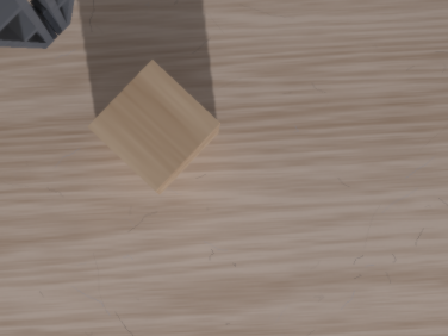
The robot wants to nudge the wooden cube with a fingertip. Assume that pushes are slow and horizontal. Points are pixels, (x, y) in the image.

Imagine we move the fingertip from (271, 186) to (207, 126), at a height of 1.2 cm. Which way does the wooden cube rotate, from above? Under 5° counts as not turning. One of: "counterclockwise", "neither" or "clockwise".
counterclockwise
